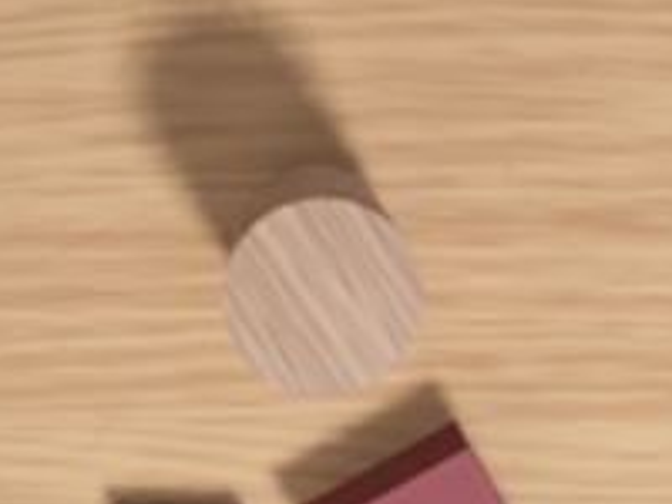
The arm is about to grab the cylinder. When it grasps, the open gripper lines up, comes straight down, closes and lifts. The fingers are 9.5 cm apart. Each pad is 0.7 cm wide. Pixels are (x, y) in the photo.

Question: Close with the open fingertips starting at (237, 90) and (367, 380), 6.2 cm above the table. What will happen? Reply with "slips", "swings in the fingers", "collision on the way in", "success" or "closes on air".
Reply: success
